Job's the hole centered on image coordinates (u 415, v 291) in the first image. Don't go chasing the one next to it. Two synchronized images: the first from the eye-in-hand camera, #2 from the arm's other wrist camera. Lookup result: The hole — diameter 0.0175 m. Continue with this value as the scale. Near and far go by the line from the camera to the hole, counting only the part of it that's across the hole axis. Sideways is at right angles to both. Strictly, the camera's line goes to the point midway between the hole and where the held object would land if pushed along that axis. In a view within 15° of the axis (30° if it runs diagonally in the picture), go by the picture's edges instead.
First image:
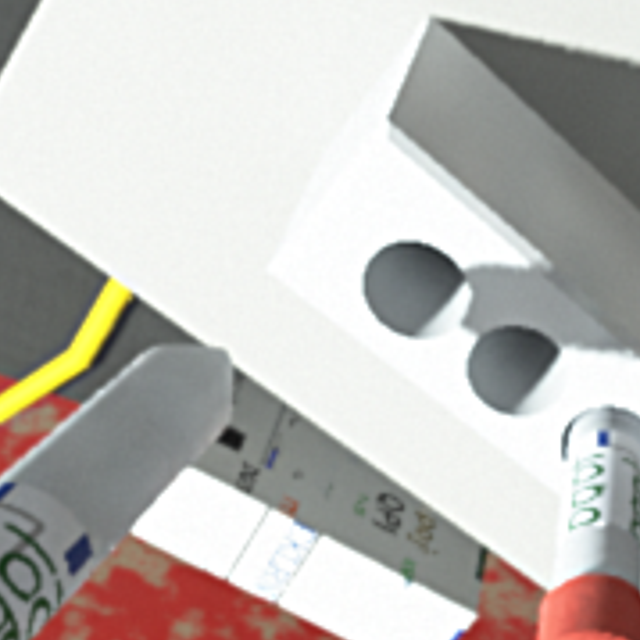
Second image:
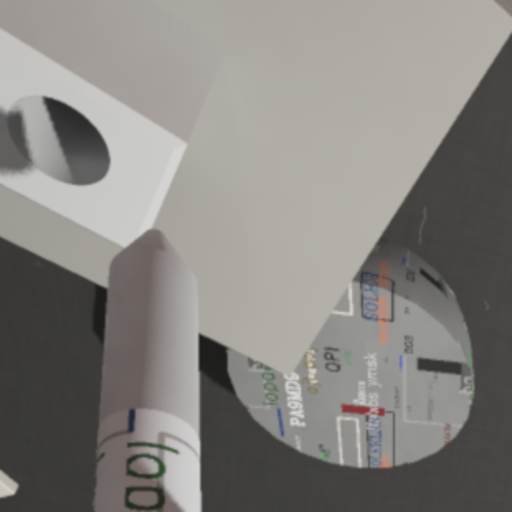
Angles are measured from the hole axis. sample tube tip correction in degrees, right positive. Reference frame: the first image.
-10.0

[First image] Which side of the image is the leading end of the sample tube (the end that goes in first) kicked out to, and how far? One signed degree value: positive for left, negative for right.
-10.0°

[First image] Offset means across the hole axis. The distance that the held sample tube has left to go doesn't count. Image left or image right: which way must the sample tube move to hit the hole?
Image right

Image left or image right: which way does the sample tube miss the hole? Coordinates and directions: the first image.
Image left
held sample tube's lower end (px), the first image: (220, 357)
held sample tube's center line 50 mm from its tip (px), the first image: (36, 535)
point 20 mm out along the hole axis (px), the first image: (395, 356)
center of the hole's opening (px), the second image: (60, 142)
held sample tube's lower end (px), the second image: (155, 236)
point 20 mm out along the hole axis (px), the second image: (29, 192)
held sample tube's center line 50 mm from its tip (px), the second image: (150, 435)
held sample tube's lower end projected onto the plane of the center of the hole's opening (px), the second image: (186, 159)
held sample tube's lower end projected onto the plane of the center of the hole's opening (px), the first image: (268, 259)
